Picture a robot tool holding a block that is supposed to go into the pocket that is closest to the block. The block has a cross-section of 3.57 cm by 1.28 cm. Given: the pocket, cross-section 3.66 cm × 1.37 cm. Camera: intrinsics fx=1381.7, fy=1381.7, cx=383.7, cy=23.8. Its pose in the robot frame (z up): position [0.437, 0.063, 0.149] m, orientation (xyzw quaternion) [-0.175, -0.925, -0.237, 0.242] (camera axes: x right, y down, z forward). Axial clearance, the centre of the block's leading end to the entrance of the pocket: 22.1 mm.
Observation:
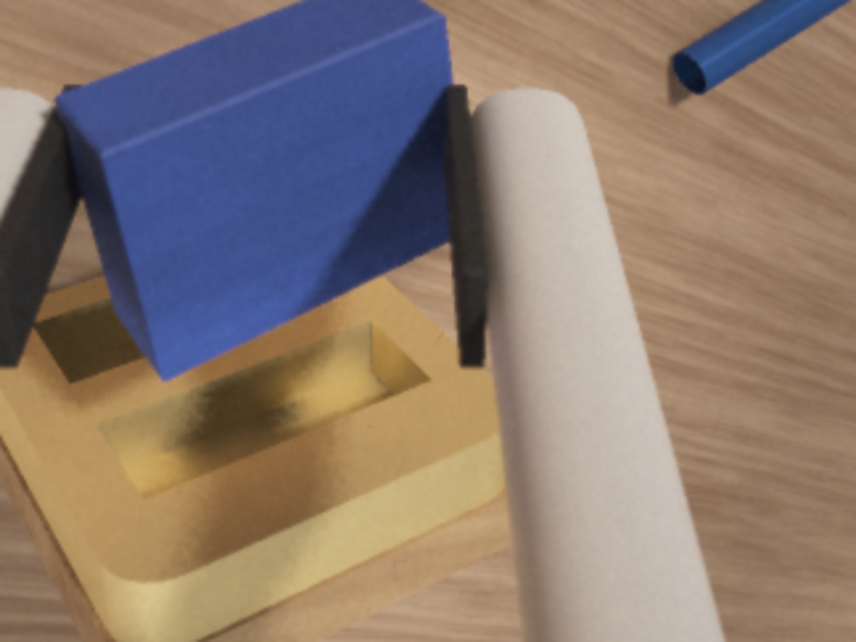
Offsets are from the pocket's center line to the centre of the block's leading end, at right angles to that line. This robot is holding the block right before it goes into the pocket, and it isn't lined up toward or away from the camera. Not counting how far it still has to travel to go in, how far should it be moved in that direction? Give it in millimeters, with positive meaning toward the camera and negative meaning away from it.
-6.7 mm

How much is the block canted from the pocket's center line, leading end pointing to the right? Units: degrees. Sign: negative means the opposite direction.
+8

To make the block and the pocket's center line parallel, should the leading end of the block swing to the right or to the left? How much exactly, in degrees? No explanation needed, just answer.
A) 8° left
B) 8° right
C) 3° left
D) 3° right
A

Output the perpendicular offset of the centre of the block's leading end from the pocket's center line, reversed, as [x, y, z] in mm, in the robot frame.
[0.2, -0.1, -7.6]

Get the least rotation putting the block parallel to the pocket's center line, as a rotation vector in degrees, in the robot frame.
[0, 0, -9]

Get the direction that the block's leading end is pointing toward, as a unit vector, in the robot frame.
[0.10, 1.00, 0.00]

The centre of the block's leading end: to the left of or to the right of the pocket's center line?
Right

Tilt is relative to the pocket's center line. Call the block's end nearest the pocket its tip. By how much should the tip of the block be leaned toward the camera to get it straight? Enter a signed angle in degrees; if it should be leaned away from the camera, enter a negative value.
4°

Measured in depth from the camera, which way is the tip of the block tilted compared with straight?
Away from the camera

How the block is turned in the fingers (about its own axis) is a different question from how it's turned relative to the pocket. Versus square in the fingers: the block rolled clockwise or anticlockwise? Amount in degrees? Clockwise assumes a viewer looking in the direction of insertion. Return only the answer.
31° anticlockwise

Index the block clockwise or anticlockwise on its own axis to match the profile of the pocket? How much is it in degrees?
1° anticlockwise

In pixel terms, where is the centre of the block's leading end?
(296, 273)

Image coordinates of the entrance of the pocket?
(268, 402)

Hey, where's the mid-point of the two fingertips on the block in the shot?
(267, 126)

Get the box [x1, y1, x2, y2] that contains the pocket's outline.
[95, 320, 432, 499]

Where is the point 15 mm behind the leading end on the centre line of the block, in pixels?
(272, 156)

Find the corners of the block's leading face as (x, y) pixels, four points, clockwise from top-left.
(116, 315), (408, 179), (472, 233), (164, 385)

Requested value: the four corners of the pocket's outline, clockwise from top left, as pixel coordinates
(95, 425), (372, 320), (432, 380), (143, 499)

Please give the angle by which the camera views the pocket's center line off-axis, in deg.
50

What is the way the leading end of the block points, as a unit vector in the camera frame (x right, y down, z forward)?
[0.13, 0.87, 0.48]

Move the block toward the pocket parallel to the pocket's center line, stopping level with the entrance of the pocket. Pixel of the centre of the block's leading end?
(301, 439)
